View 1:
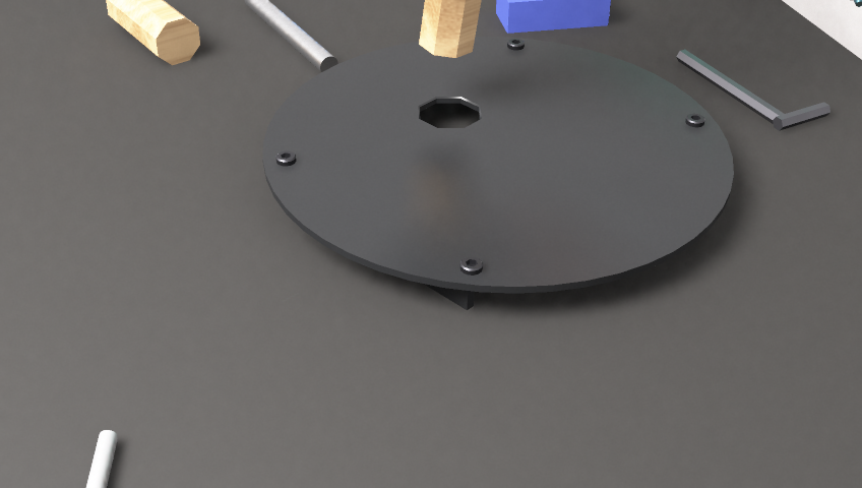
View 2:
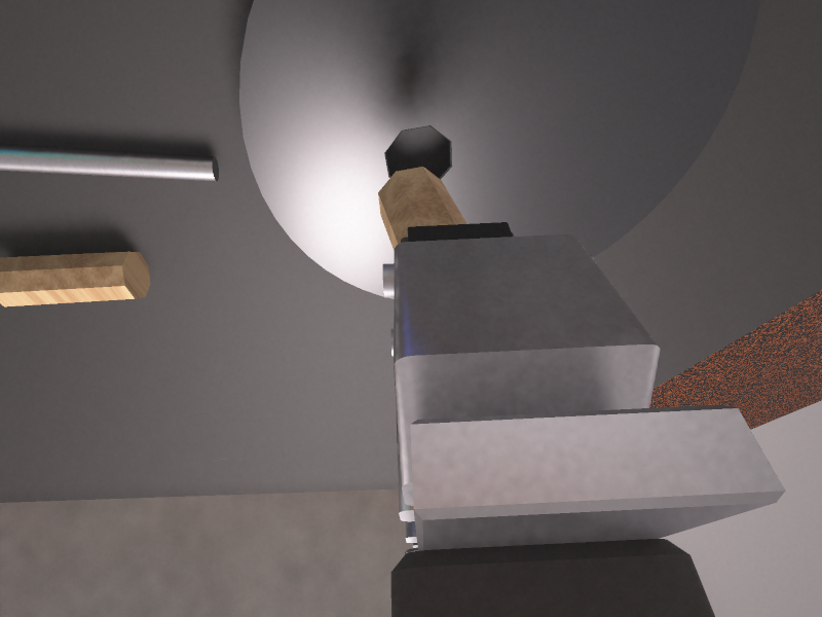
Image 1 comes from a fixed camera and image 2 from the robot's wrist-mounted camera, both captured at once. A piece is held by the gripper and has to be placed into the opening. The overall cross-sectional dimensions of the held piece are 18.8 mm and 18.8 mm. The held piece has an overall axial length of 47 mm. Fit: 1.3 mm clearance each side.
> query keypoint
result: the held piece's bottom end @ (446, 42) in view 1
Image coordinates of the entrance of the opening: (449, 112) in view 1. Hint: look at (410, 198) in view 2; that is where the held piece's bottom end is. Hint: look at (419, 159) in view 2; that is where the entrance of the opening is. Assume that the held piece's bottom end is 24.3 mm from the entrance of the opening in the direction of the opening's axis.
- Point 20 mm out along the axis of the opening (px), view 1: (451, 61)

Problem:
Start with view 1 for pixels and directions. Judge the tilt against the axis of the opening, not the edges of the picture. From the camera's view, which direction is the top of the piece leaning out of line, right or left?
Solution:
Right
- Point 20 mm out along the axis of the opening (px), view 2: (428, 195)

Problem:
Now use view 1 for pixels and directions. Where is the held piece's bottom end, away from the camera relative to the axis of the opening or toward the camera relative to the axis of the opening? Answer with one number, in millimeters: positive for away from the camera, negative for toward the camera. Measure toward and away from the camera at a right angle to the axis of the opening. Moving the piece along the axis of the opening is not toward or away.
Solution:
6.5

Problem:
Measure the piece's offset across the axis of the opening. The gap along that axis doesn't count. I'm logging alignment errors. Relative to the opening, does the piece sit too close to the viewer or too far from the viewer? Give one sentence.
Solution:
It sits too far from the viewer.
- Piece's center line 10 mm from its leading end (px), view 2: (420, 218)
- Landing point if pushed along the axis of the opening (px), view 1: (444, 103)

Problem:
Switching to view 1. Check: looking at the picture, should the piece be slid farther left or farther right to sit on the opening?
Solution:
Farther right

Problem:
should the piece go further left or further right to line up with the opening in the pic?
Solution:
further right
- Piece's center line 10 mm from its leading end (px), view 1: (450, 17)
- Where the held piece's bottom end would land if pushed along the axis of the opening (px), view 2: (401, 153)

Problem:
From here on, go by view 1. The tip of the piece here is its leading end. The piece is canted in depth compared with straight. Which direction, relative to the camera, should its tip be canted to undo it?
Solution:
Toward the camera

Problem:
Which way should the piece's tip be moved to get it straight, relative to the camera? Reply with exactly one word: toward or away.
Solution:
toward

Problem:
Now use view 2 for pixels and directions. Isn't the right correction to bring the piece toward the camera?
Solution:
No

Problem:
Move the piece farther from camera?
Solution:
Yes
